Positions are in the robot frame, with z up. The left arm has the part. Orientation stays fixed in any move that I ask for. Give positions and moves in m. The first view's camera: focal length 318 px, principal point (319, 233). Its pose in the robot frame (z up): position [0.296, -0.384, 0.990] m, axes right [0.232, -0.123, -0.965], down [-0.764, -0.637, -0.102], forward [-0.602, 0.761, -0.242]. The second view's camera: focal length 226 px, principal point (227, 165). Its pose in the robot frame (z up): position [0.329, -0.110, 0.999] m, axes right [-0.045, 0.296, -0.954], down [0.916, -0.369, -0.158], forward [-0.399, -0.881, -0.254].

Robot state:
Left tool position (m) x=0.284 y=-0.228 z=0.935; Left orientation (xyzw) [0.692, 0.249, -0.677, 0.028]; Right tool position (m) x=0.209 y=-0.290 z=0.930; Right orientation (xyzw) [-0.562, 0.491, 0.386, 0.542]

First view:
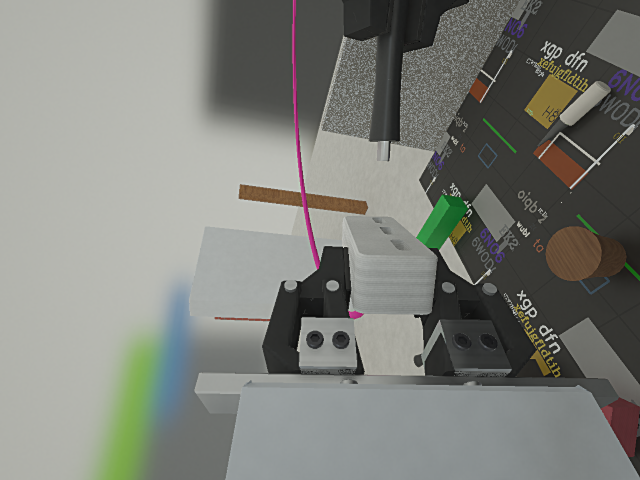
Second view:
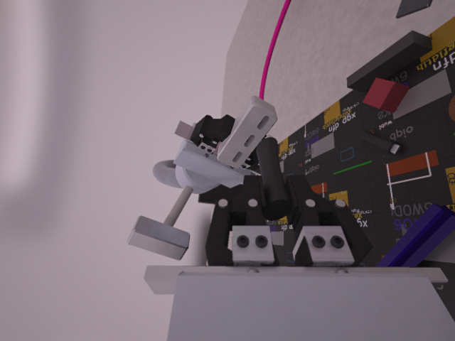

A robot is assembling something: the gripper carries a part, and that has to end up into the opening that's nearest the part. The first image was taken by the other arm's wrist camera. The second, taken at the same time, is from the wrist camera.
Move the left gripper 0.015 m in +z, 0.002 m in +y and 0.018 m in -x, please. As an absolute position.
x=0.266 y=-0.226 z=0.950
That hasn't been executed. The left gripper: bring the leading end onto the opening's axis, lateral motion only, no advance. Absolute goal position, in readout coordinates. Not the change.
x=0.284 y=-0.228 z=0.935
